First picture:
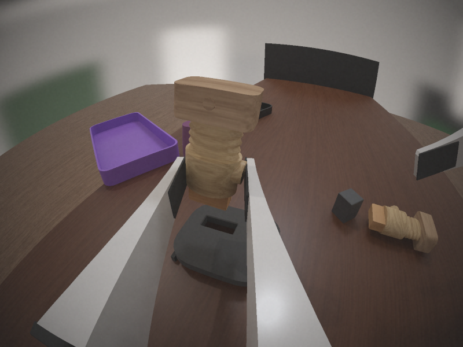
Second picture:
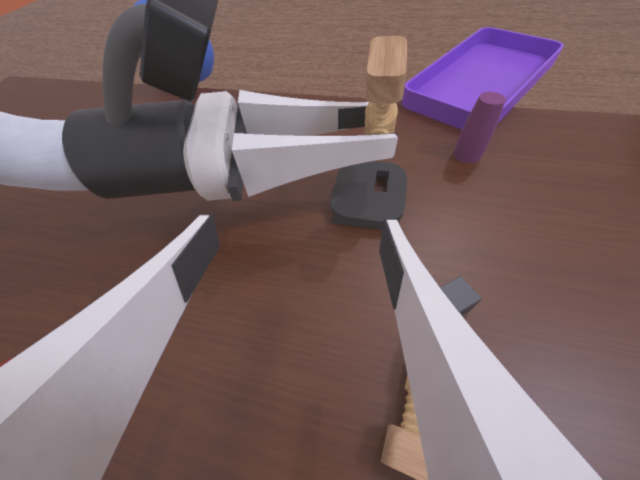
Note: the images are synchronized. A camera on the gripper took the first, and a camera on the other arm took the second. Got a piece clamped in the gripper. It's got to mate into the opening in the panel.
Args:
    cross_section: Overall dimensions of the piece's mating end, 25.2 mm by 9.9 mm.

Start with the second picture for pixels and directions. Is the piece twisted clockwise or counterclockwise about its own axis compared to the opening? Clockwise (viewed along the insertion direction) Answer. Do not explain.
Counterclockwise
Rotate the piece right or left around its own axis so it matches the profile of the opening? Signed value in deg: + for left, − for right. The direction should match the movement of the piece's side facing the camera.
3.4
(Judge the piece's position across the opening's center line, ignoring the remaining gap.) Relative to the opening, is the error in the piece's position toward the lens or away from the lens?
Away from the lens
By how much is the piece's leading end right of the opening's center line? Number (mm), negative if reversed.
-7.0
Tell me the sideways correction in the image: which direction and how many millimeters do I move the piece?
Right, 7.0 mm
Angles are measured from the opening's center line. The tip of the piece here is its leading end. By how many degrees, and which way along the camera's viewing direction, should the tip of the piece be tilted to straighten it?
7.2° toward the camera
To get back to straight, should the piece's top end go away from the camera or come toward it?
Away
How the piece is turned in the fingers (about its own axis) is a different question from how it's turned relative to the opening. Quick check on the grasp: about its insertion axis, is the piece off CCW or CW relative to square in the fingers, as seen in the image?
CW
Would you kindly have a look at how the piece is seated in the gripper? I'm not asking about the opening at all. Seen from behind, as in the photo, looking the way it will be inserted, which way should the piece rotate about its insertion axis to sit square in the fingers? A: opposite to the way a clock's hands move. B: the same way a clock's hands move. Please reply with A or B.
A
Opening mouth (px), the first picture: (219, 224)
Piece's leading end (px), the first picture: (209, 200)
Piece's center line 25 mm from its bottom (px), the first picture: (212, 168)
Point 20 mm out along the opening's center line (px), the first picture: (217, 205)
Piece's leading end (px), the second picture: (377, 149)
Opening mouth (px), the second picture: (381, 180)
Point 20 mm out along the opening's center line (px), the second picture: (384, 162)
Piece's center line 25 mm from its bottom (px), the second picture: (380, 123)
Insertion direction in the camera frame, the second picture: [0.07, 0.57, 0.82]
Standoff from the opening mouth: 29.9 mm
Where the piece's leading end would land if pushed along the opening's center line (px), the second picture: (373, 177)
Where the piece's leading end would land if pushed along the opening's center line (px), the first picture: (212, 230)
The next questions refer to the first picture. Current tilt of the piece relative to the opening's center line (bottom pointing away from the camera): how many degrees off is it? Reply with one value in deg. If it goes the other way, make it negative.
3.4
